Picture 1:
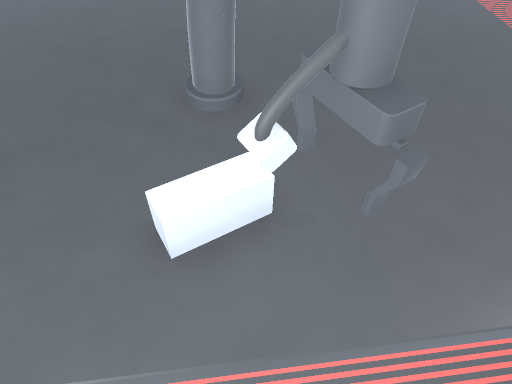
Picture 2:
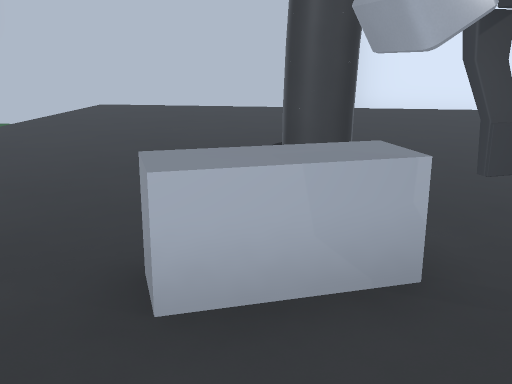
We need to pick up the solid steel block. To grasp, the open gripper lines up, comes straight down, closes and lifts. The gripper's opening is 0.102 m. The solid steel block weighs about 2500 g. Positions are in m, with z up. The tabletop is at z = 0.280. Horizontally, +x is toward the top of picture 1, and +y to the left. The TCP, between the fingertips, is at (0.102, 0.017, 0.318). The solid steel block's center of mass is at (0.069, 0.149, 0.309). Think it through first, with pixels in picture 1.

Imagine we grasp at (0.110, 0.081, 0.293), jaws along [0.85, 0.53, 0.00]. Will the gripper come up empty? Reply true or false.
Open fingertips: (253, 160) and (302, 215)
Their height above the table: 0.013 m
Way in: clear.
Between the pads: nothing. They close 0.009 m to the side of it.
Answer: true
